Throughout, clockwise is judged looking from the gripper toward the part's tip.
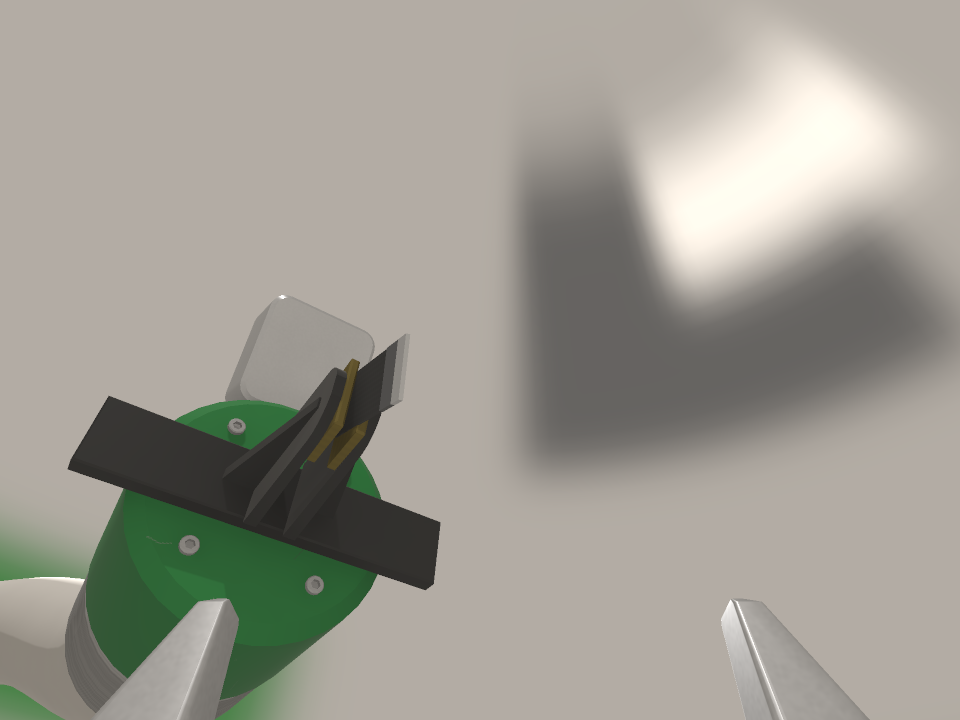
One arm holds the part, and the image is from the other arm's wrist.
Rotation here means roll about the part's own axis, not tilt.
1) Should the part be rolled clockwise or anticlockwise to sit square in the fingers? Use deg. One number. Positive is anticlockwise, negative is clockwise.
12
